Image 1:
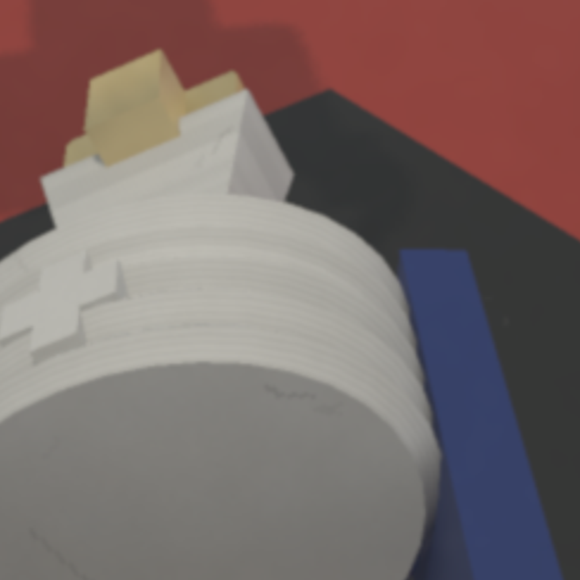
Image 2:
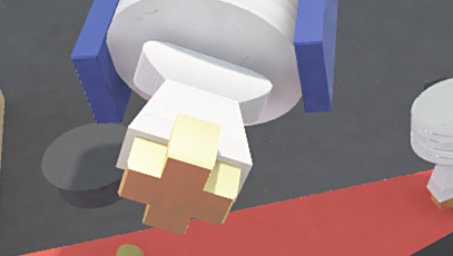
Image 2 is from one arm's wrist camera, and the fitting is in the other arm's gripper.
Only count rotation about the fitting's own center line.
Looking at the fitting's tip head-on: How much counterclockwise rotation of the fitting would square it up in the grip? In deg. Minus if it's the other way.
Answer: 28
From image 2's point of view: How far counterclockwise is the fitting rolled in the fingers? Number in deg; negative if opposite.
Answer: -28
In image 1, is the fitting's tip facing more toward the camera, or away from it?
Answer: Away
